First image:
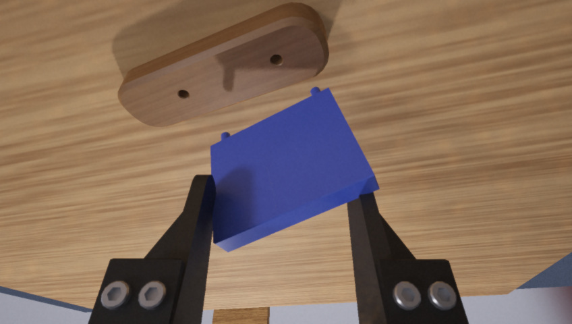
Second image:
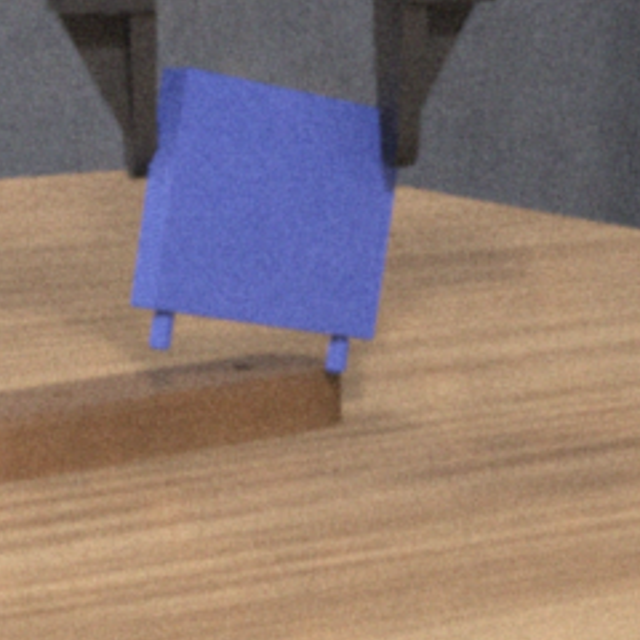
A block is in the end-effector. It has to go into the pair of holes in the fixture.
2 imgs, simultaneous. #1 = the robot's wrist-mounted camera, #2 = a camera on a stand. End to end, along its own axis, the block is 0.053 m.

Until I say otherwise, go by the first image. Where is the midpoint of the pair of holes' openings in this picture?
(227, 78)

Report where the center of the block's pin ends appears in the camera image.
(268, 113)

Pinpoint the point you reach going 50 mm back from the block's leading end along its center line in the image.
(293, 210)

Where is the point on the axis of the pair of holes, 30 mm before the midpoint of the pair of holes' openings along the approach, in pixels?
(217, 135)

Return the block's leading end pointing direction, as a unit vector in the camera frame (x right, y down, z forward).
[-0.19, -0.71, 0.68]

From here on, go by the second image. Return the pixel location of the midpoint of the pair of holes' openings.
(158, 380)

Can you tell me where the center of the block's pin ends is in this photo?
(249, 361)

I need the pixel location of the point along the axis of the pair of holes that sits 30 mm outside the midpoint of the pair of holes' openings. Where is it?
(153, 230)

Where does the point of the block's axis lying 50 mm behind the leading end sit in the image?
(286, 104)

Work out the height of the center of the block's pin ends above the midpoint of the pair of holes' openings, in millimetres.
5.3 mm

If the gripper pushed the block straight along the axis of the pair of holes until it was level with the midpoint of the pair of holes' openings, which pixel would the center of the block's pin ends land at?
(250, 388)

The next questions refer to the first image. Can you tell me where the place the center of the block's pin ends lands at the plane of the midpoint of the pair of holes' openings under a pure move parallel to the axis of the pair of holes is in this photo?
(269, 104)

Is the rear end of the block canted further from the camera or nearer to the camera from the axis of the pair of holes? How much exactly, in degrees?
nearer, 9.3°

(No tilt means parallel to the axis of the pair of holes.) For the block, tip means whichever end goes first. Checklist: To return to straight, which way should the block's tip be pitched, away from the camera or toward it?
The tip should be pitched 9.3° toward the camera.

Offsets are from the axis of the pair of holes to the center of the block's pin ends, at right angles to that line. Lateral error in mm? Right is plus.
18.2 mm

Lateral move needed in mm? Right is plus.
-18.2 mm

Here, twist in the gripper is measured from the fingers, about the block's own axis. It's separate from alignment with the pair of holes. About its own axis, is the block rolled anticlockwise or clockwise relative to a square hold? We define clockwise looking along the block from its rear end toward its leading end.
anticlockwise

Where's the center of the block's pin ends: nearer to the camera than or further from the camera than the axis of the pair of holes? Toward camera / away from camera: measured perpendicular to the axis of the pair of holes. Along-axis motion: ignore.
further

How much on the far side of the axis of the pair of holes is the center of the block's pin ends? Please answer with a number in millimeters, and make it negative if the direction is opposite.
10.9

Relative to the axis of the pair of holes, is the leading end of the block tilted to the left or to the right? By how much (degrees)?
left, 9.5°

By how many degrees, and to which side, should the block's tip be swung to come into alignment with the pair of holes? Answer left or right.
9.5 degrees, right

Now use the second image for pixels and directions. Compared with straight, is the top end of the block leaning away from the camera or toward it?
Away

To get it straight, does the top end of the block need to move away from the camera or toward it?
Toward

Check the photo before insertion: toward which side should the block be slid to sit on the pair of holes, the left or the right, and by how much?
The left, 18.2 mm

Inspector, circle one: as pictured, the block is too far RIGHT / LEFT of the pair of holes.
Right
